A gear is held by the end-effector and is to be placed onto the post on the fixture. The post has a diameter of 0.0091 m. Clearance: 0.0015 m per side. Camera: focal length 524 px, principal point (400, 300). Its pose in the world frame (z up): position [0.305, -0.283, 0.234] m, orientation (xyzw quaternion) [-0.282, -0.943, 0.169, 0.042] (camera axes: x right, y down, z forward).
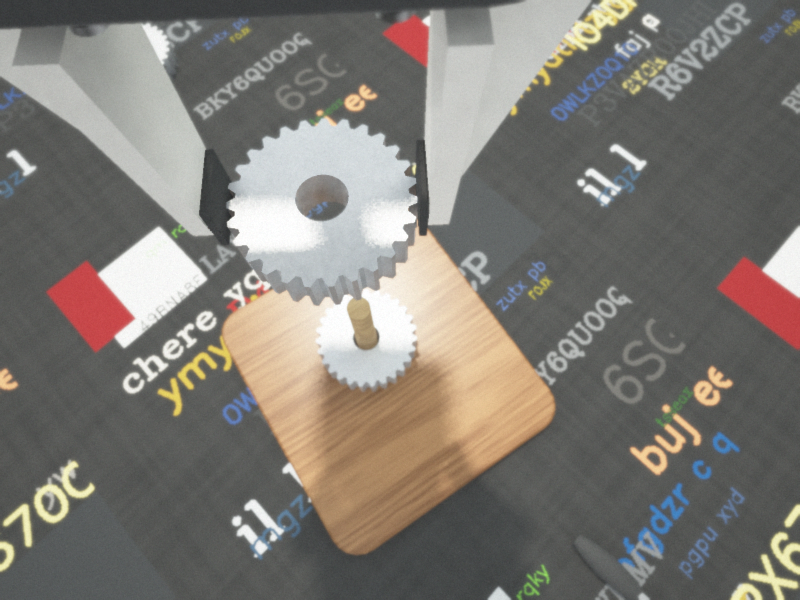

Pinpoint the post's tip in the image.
(358, 307)
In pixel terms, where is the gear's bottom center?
(329, 223)
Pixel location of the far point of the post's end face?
(355, 296)
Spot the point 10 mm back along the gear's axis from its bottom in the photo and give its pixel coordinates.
(323, 202)
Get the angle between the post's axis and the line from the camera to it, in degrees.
20
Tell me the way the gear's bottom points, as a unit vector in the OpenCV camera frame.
[0.01, 0.34, 0.94]
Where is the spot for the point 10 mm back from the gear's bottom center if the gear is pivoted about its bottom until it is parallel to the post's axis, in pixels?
(322, 201)
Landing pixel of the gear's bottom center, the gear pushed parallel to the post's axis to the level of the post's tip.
(354, 309)
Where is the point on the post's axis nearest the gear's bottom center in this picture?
(334, 220)
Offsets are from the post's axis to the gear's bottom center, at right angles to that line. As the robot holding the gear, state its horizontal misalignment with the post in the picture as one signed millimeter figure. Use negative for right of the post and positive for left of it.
+1.4 mm
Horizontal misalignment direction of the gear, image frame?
left
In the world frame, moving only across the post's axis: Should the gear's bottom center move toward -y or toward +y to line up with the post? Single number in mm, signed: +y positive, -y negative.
0.1
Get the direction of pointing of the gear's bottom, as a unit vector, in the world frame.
[0.00, 0.00, -1.00]
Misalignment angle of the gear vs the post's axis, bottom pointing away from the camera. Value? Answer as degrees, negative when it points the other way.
0
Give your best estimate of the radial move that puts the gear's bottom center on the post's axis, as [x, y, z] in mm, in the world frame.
[-1.4, 0.1, 0.0]
